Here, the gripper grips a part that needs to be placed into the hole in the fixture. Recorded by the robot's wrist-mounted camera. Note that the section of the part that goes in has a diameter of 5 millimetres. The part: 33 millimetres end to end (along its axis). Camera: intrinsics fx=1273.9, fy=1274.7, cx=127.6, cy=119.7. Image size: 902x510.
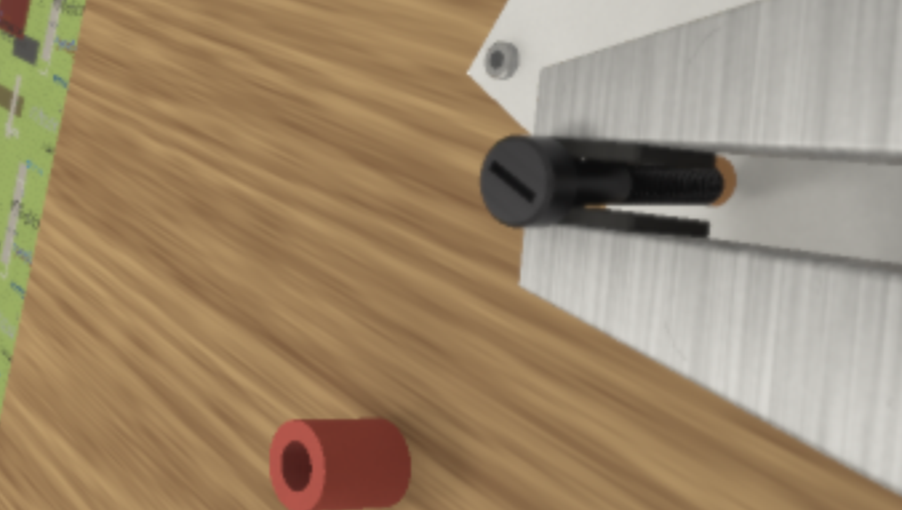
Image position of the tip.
(705, 184)
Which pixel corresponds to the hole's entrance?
(712, 180)
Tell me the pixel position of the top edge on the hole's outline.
(715, 154)
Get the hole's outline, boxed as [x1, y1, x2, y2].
[688, 154, 736, 207]
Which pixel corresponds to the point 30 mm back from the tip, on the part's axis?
(533, 181)
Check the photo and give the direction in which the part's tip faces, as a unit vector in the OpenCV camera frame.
[0.84, 0.04, 0.54]
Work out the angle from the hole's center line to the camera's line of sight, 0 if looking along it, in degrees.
35°
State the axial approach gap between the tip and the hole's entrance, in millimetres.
3 mm
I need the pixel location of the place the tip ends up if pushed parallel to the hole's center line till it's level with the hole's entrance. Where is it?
(724, 186)
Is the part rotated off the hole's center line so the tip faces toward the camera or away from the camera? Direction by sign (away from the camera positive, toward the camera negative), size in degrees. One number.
+3
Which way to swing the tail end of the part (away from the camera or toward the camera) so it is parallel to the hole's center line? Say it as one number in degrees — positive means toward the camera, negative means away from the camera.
-3
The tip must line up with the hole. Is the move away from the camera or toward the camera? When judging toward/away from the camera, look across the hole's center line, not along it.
Away
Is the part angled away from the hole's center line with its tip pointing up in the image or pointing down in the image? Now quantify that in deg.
Up, 4°
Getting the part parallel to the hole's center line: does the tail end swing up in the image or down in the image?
Up
